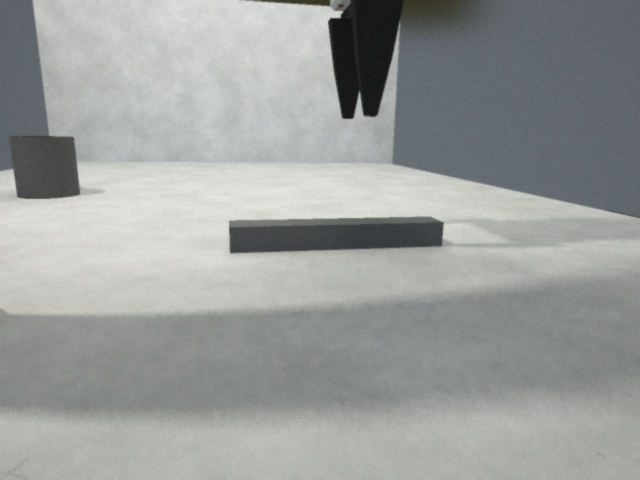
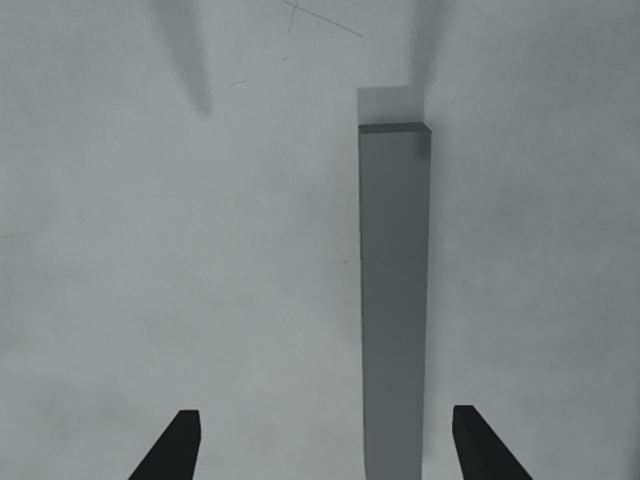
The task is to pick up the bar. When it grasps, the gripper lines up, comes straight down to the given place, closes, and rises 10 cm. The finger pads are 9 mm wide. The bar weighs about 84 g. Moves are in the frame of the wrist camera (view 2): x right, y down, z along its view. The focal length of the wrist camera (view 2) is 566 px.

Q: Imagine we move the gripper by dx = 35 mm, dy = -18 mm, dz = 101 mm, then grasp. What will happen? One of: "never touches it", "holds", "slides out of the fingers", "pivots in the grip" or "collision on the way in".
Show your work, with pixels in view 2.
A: Open fingertips: (322, 311) and (476, 309)
Their height above the table: 2 mm
Way in: clear.
The fingers overlap it by 18 mm from their tips.
Width at the pads: 26 mm
Once gripped, the pads press on it head-on.
Weight: about 84 g
Center of mass: (392, 321), 2 mm horizontally from the middle of where it's gripped
The pads can hold that.
Answer: holds
